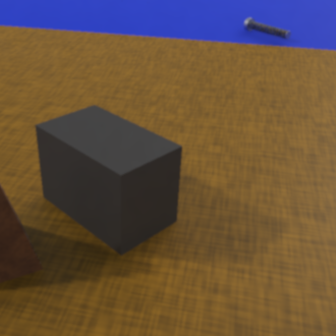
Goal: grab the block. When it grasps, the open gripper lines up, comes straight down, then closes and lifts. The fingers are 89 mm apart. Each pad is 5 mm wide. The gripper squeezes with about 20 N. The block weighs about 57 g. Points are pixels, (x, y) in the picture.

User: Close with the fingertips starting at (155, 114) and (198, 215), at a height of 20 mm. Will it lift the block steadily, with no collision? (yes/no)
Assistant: no
